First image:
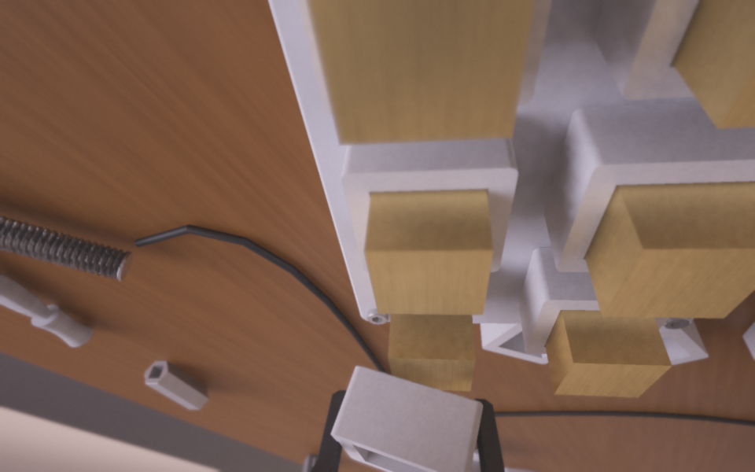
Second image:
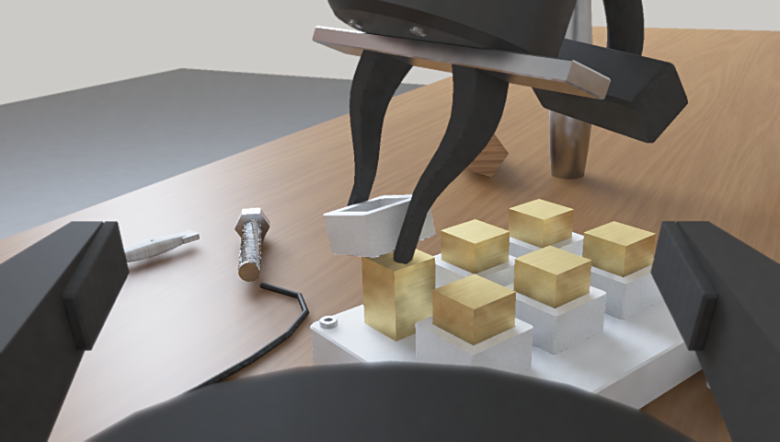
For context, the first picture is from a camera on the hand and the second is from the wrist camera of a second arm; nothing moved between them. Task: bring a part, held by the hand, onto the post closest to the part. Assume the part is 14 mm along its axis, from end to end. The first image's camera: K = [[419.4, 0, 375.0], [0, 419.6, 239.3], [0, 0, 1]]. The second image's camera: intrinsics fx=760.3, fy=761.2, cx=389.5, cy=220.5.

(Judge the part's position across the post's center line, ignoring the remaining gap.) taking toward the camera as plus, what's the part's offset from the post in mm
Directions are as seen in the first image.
-4.0 mm

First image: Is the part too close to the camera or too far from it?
Too far

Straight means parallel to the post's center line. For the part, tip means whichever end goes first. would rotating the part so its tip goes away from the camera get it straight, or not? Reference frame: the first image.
yes

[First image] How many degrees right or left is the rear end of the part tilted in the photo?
15° left.

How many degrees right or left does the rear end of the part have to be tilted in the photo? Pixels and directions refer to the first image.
15° right.

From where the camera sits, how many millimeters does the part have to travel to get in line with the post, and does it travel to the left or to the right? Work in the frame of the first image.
2.7 mm, to the right

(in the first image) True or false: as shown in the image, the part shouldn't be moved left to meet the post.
True

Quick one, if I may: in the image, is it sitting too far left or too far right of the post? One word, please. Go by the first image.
left
